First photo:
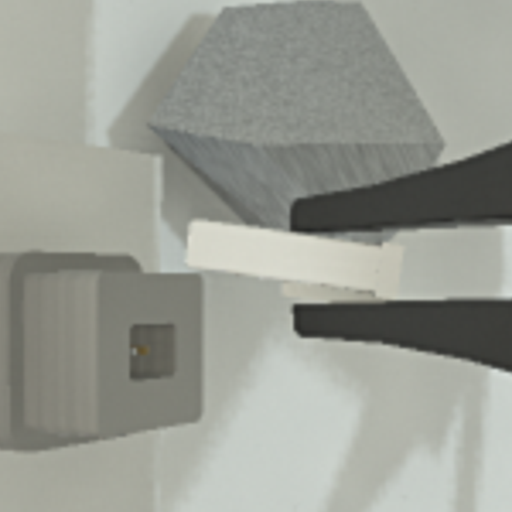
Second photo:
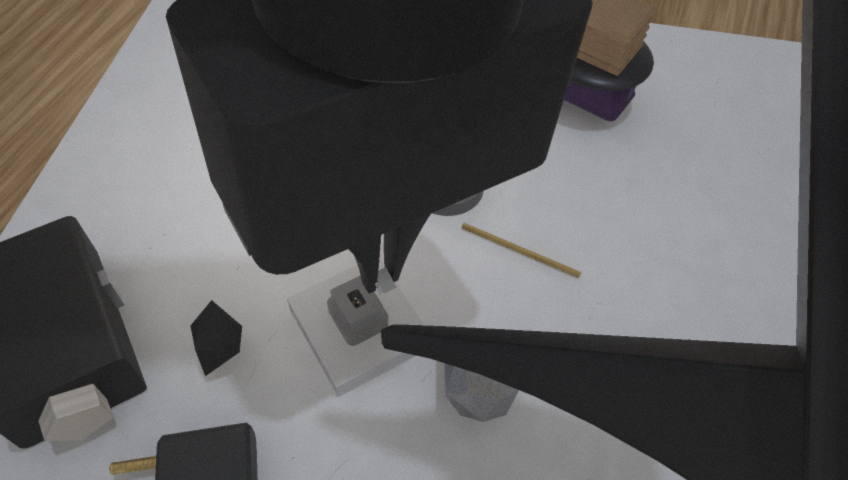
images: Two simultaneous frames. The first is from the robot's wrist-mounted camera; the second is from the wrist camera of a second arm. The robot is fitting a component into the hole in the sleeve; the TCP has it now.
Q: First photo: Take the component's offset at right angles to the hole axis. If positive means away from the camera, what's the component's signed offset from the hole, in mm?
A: +1 mm

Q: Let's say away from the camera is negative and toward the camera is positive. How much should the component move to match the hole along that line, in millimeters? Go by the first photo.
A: +1 mm

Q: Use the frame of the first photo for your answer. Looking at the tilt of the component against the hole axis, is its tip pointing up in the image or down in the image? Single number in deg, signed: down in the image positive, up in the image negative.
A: -7

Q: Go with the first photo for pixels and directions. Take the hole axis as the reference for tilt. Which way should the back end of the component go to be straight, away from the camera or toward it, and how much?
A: Toward the camera, 27 degrees.

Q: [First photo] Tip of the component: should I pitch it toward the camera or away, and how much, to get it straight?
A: Away, 27°

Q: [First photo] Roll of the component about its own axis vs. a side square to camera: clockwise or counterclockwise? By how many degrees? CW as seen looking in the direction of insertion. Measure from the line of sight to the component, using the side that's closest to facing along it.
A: 1° counterclockwise
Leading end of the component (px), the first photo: (191, 243)
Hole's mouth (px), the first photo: (153, 351)
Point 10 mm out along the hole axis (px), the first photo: (242, 354)
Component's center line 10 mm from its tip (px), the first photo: (296, 257)
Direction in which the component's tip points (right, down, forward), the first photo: [-0.99, -0.14, -0.05]
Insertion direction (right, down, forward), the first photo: [-0.91, -0.06, 0.41]
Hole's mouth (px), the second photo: (356, 298)
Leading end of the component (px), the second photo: (380, 284)
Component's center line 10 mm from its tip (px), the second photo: (382, 282)
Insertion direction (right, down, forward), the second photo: [-0.03, 0.57, 0.82]
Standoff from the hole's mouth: 4 mm
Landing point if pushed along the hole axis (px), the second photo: (380, 289)
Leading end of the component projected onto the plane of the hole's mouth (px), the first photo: (159, 243)

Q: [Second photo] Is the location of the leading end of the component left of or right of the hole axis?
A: Right

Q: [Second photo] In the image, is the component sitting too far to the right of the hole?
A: Yes
